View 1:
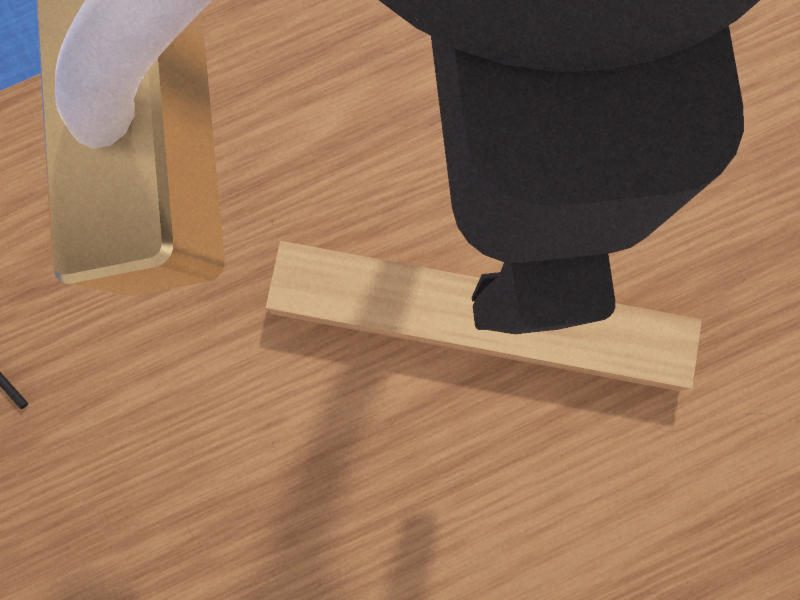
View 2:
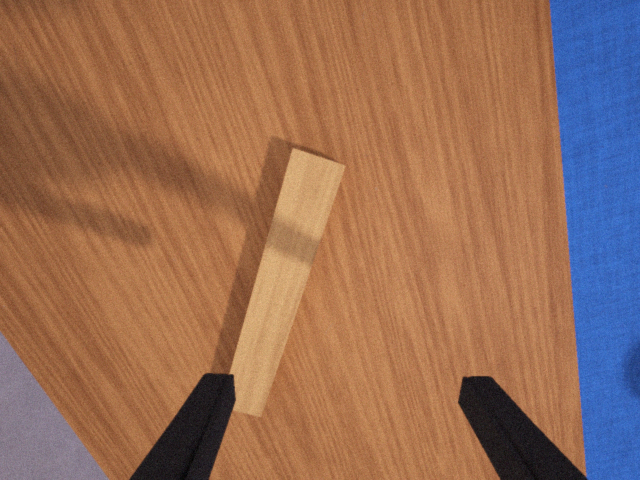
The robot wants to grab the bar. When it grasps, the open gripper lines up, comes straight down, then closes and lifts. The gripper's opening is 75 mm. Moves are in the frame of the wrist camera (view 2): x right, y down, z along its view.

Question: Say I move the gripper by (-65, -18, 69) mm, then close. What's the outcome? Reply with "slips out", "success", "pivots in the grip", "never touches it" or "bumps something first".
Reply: bumps something first

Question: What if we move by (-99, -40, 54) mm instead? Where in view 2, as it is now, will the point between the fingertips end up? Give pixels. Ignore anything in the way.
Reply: (146, 257)

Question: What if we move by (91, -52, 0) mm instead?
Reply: (619, 231)

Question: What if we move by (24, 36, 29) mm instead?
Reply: (397, 436)

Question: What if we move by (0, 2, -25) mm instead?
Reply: (357, 449)

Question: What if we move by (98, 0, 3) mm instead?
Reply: (631, 383)

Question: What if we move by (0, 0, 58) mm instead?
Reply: (337, 332)

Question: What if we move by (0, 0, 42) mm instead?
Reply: (338, 343)
